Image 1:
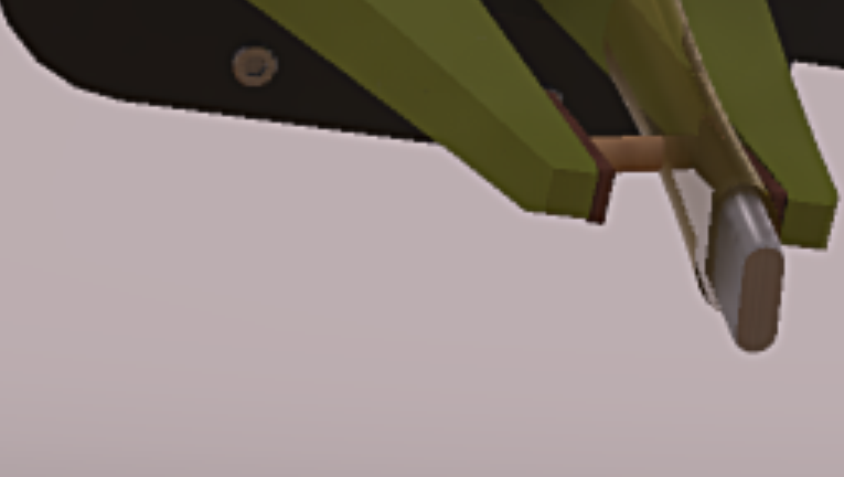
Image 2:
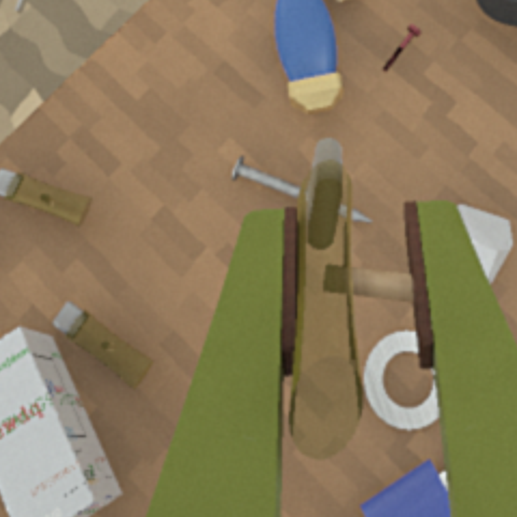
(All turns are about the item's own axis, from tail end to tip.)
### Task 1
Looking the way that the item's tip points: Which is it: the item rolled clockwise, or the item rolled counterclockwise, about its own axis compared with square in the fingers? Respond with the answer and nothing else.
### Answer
clockwise

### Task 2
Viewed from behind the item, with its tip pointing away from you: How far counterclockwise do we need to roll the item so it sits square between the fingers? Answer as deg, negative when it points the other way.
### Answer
12

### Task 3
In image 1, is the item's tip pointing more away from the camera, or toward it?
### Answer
toward
